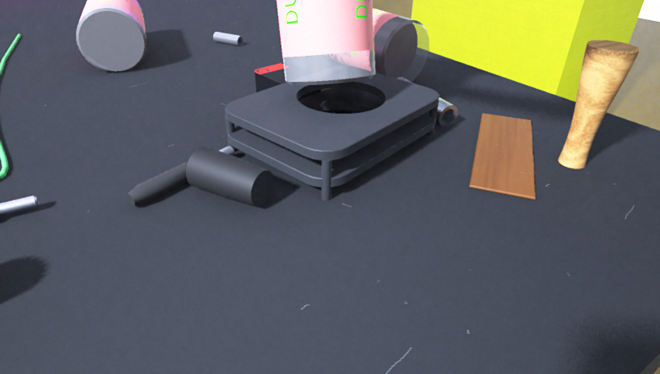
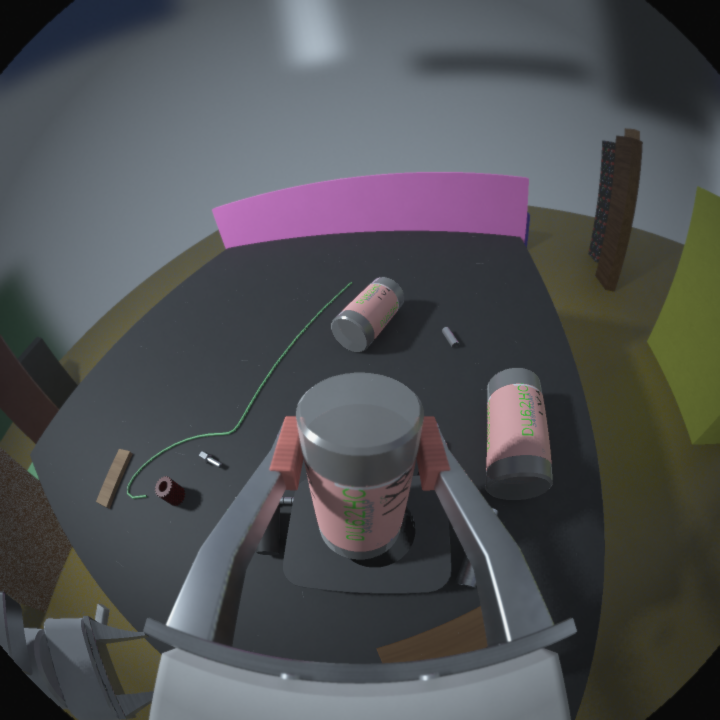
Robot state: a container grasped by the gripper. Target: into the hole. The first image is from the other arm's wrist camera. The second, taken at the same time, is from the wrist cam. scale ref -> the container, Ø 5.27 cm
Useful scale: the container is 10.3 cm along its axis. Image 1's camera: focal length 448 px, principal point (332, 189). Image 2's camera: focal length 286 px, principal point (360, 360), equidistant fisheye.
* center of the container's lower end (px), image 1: (330, 80)
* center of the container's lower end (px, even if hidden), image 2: (360, 524)
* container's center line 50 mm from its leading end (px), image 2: (360, 481)
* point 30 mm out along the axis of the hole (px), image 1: (342, 46)
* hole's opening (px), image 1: (341, 95)
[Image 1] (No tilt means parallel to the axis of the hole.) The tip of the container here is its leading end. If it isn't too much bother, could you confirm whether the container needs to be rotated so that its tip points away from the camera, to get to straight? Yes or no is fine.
Yes
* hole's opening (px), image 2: (375, 530)
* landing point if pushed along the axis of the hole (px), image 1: (330, 99)
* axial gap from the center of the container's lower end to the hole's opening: 11.7 mm
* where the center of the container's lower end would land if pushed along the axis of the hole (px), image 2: (362, 528)
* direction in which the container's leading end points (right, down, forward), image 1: [0.08, 0.95, 0.31]
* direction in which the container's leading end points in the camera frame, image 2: [0.00, 0.87, 0.49]
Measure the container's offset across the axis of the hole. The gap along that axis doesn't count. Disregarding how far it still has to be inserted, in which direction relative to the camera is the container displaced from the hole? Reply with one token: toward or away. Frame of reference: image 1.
toward
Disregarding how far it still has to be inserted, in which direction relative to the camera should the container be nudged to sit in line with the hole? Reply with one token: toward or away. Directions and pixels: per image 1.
away
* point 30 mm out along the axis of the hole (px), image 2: (370, 519)
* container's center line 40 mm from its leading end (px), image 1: (325, 7)
